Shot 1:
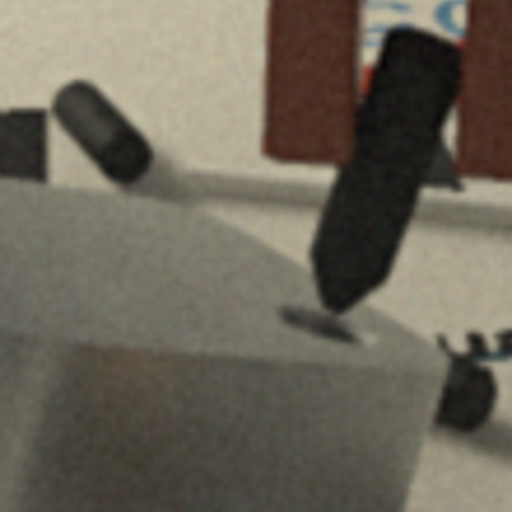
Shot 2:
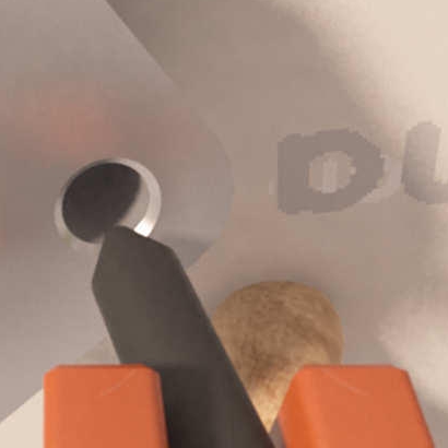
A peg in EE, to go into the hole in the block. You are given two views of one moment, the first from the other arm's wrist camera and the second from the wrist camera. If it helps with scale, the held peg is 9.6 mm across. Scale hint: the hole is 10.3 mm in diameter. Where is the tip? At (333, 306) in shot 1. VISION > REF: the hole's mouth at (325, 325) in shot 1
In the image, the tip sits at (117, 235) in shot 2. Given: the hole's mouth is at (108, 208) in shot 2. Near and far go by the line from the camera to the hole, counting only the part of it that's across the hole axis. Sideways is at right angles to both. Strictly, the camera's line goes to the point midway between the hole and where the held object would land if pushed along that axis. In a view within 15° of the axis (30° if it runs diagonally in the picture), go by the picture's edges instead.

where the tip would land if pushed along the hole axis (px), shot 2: (110, 223)
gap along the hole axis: 2.8 mm
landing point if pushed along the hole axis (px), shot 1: (326, 329)
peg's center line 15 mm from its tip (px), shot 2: (167, 346)
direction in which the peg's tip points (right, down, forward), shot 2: [-0.25, -0.65, 0.72]
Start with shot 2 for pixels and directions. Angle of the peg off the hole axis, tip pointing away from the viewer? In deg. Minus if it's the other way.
-16
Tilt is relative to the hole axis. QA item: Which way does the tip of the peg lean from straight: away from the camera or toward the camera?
The tip leans 16° toward the camera.
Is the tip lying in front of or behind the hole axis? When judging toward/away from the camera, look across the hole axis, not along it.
behind
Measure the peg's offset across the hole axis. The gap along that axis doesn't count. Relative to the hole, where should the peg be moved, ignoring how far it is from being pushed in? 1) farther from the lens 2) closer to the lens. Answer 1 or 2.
2
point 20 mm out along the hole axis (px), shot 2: (171, 310)
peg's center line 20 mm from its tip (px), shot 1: (388, 155)
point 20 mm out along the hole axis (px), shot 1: (374, 158)
